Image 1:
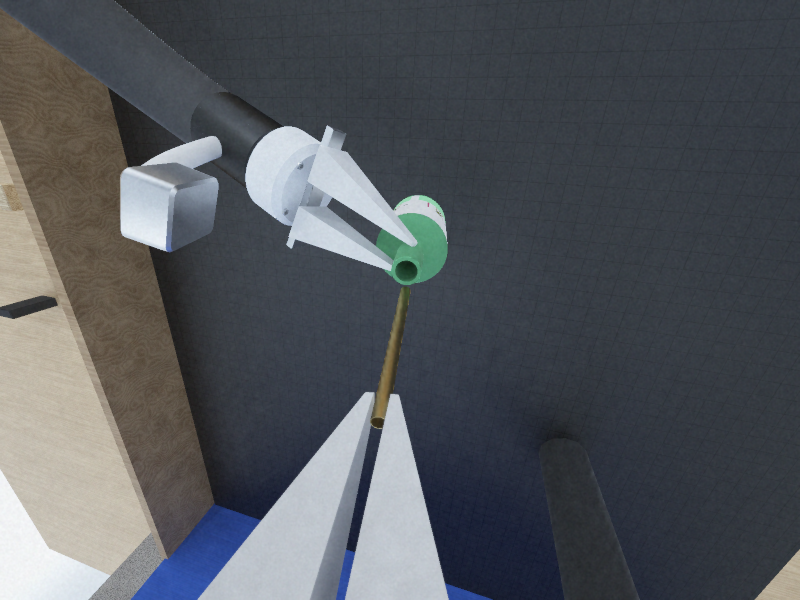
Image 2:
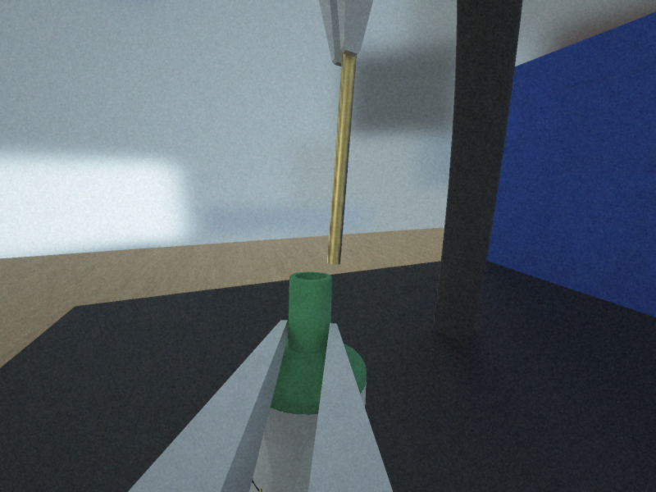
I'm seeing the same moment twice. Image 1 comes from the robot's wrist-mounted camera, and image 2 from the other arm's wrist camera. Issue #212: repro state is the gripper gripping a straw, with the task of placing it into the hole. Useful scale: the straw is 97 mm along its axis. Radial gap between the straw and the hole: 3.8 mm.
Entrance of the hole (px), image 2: (311, 275)
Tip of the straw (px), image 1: (405, 290)
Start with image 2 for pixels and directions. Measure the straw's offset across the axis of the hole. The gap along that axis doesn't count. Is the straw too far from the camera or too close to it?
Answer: Too far from the camera, by 4 mm.
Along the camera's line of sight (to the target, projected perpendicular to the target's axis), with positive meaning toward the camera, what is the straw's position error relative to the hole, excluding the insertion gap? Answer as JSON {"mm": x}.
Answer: {"mm": -4}
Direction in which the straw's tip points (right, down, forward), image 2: [-0.07, 0.99, 0.08]
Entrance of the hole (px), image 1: (406, 271)
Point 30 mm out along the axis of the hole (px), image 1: (401, 292)
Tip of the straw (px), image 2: (333, 263)
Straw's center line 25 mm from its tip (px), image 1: (401, 312)
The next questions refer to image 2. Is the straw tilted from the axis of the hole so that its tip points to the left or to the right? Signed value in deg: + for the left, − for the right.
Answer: 2
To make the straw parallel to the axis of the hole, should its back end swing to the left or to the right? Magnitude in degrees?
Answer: 2 degrees left
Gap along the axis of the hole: 5 mm
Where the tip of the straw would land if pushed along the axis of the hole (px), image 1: (406, 287)
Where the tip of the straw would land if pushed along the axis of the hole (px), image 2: (333, 274)
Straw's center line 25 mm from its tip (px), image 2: (337, 208)
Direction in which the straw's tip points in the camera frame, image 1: [0.11, -0.48, 0.87]
